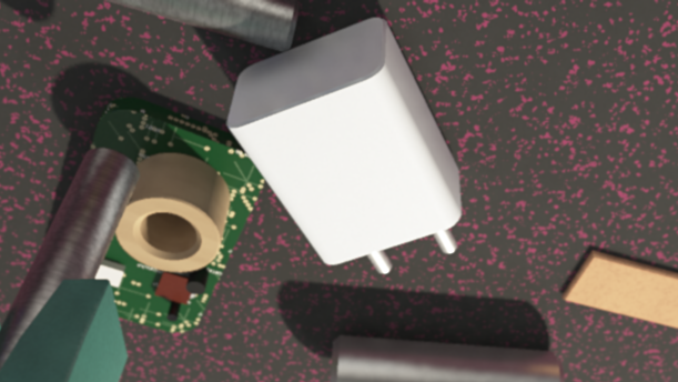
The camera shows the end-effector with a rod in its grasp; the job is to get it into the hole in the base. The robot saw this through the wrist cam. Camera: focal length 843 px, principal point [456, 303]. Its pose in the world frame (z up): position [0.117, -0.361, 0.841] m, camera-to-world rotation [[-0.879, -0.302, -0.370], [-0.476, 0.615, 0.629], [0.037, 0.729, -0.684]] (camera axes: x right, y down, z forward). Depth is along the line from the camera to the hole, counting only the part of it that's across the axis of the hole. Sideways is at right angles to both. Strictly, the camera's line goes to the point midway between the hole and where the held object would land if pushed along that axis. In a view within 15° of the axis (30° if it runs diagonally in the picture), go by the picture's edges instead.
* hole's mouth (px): [167, 236]
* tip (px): [114, 162]
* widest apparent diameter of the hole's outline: 59 px
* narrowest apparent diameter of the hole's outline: 39 px
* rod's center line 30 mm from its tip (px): [61, 276]
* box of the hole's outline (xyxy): [138, 215, 196, 256]
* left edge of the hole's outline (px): [139, 227]
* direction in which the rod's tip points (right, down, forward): [0.14, -0.84, 0.52]
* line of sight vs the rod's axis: 57 degrees
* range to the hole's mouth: 21.7 cm
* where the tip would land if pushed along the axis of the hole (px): [118, 153]

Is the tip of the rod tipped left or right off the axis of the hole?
right

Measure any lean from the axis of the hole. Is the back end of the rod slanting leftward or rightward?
It slants leftward.

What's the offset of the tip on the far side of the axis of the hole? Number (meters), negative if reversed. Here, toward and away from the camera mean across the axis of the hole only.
-0.020

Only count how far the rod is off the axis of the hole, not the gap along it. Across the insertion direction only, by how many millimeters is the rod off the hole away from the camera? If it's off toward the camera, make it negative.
-20 mm

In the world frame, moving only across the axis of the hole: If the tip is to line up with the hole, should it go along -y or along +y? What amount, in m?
+y, 0.020 m

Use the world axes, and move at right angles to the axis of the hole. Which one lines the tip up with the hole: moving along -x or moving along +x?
-x

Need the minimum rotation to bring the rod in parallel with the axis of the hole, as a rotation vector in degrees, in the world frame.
[15, -4, 0]

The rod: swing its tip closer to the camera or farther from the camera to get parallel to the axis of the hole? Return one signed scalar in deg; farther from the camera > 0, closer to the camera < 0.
15

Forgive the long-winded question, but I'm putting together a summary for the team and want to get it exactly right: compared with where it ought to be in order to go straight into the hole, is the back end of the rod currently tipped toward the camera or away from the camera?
Away

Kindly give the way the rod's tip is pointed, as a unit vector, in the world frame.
[-0.06, -0.26, -0.96]
